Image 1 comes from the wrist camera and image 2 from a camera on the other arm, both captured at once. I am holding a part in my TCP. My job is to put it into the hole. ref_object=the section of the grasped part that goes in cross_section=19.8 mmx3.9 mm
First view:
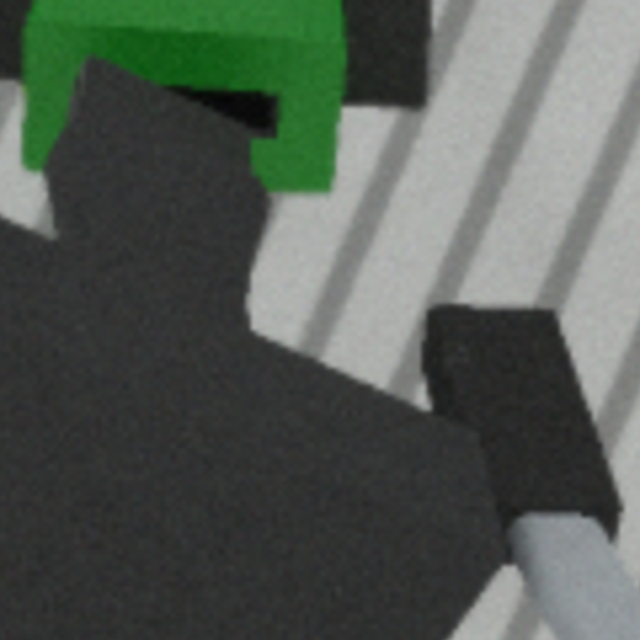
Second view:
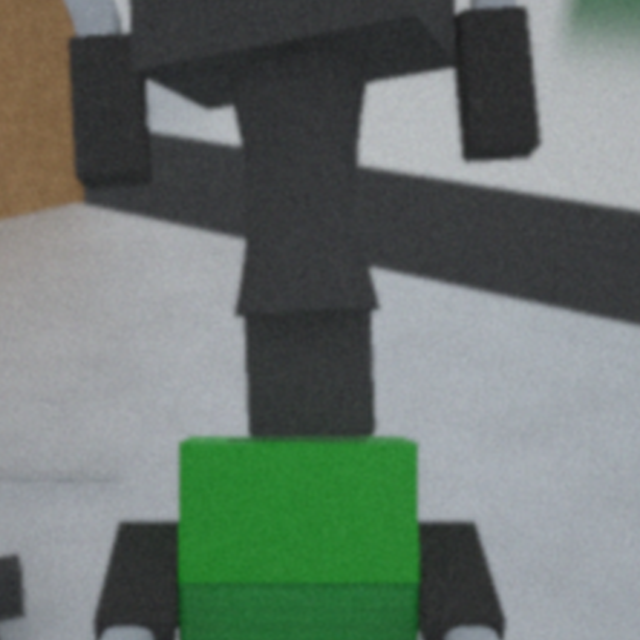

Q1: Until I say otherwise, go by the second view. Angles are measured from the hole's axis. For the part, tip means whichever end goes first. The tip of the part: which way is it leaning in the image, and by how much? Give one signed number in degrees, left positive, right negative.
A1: -2.1°

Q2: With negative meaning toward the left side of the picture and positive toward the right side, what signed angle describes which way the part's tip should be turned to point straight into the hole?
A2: -2.1°

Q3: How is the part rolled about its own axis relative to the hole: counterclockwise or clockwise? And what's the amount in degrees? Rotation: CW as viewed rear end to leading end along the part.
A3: Clockwise, 24.0°

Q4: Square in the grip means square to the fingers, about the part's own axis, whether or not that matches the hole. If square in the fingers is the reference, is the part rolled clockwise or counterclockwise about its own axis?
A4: Clockwise

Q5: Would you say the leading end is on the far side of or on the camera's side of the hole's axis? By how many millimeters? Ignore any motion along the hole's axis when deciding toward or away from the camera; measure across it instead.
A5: Camera's side, 1 mm
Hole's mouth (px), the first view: x=180, y=109
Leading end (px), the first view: x=161, y=103
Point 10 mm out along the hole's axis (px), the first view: x=175, y=154
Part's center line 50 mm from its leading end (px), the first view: x=147, y=376
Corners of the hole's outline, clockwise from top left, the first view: x=89, y=84, x=274, y=98, x=271, y=133, x=88, y=119
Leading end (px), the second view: x=311, y=436
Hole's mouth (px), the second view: x=297, y=439
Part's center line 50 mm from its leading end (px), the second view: x=298, y=116
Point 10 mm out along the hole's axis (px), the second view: x=297, y=375
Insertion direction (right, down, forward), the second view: [0.00, 1.00, -0.04]
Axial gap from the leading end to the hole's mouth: 0 mm
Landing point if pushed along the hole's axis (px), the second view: x=311, y=439
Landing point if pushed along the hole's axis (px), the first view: x=161, y=101
